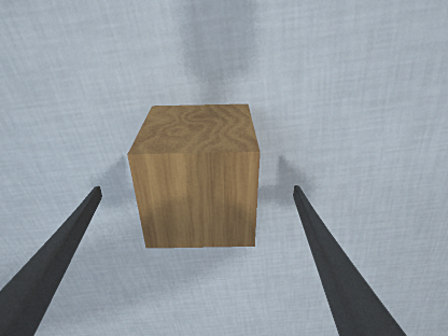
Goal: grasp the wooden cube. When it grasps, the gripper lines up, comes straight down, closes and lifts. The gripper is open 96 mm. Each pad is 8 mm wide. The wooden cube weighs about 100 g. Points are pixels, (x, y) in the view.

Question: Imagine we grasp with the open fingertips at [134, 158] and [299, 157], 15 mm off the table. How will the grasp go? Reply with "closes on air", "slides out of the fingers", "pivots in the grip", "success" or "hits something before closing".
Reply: success
